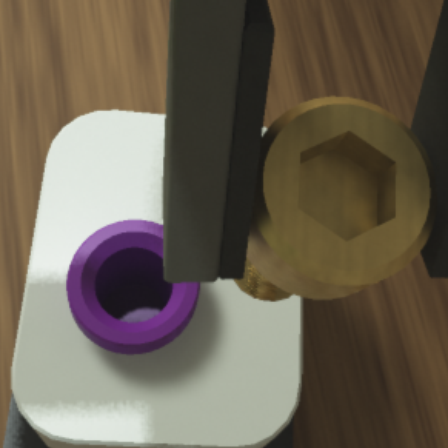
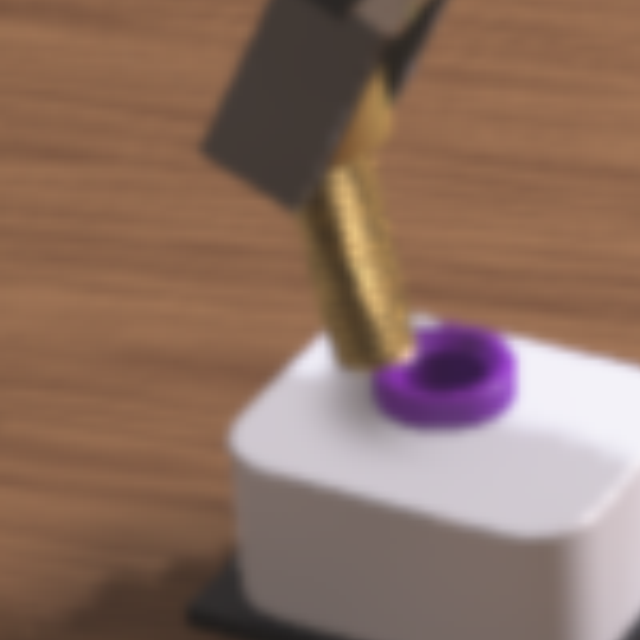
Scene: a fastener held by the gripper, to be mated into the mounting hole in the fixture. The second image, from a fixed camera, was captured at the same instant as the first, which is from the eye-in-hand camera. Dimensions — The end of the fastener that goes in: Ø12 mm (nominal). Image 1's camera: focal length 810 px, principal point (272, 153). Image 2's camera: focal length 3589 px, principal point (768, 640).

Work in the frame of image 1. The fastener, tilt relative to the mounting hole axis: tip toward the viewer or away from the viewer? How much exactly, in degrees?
9 degrees away

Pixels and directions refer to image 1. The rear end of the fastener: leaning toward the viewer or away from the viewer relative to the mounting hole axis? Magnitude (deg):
9 degrees toward

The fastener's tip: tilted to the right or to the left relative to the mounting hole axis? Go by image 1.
Left

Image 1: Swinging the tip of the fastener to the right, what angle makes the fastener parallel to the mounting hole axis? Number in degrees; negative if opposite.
3

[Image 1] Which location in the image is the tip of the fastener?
(268, 261)

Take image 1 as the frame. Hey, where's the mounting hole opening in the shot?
(134, 280)

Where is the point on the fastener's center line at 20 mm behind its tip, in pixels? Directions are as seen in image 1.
(296, 234)

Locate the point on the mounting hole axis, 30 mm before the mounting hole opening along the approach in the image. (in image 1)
(135, 208)

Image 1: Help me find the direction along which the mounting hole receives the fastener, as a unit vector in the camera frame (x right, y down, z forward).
[-0.15, 0.43, 0.89]

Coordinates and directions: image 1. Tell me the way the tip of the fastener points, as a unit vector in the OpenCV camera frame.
[-0.17, 0.29, 0.94]

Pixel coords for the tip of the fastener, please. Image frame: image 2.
(374, 352)

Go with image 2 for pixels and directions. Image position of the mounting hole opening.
(444, 361)

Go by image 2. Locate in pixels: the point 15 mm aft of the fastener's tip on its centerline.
(350, 254)

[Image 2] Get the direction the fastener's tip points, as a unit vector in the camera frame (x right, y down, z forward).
[0.15, 0.81, 0.56]

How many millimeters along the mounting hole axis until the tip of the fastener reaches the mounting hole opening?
13 mm

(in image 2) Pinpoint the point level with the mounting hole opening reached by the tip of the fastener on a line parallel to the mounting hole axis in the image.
(380, 430)

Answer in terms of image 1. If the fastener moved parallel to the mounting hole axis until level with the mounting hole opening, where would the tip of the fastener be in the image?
(256, 286)

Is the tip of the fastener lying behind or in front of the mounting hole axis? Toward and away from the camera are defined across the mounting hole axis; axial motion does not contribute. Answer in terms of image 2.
In front

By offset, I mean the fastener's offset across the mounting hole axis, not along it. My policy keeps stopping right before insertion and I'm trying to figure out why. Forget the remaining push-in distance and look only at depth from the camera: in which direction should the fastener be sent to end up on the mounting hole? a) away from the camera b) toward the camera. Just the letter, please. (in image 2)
a
